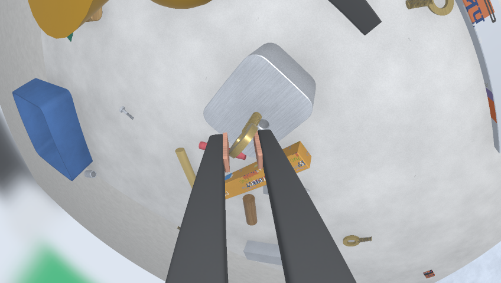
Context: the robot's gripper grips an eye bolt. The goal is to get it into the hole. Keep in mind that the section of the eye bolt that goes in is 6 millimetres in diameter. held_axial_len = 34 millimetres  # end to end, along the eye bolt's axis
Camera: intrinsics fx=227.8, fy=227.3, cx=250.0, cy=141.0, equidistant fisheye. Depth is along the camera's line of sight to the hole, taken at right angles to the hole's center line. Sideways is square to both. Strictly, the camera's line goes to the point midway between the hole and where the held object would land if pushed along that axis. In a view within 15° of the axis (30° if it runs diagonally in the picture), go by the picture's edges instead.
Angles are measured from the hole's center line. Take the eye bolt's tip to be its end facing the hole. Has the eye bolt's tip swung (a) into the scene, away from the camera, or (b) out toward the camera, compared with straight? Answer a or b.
b
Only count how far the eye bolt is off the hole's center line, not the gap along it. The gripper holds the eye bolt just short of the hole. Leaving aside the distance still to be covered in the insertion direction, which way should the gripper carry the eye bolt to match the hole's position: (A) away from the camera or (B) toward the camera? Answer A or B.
A
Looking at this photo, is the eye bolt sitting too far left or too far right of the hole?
It's sitting too far left.
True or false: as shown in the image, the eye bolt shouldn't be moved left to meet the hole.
True
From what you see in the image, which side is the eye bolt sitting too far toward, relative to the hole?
The left
